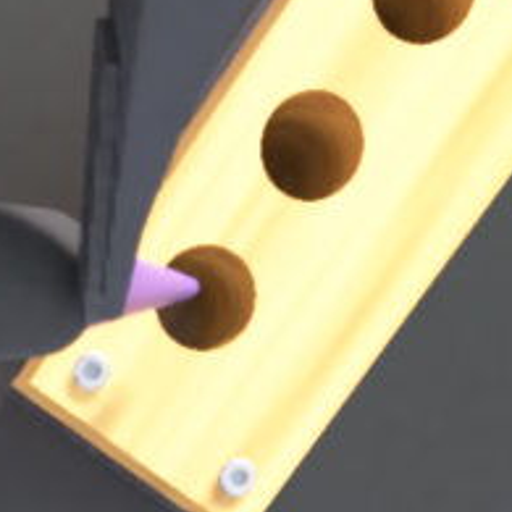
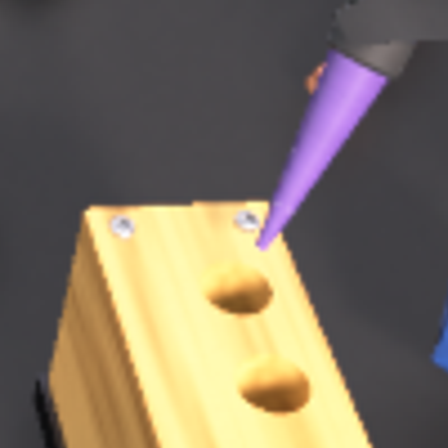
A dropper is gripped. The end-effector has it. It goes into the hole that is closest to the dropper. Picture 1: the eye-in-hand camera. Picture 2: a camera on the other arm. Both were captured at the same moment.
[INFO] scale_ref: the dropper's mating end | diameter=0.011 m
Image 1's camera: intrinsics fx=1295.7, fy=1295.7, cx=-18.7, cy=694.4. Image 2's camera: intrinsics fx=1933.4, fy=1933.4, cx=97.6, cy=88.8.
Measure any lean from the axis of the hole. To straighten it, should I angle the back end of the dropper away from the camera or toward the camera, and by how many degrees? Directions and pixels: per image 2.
Toward the camera, 32 degrees
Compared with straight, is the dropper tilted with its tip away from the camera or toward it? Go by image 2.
It's tilted with its tip toward the camera.
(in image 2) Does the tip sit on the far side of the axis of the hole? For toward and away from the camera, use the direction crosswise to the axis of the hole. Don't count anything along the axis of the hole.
Yes
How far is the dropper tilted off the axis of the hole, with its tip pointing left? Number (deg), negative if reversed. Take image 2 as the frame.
12
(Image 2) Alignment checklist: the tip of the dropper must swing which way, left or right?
right
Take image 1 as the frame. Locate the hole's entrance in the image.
[205, 298]
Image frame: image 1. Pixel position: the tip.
[189, 287]
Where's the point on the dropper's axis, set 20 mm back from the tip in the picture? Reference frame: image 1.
[114, 285]
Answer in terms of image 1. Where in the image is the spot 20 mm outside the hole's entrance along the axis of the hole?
[241, 284]
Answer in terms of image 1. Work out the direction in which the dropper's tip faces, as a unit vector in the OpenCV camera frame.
[0.53, -0.25, 0.81]
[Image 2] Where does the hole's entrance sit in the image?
[235, 287]
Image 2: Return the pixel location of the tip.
[260, 248]
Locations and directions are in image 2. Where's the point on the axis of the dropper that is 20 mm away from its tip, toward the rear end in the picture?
[315, 144]
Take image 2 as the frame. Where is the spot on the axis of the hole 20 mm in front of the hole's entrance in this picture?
[260, 202]
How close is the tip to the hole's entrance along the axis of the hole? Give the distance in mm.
7.8 mm
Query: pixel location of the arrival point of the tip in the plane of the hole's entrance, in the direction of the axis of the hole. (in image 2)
[250, 280]
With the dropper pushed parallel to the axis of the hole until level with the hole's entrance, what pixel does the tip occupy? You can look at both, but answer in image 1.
[178, 292]
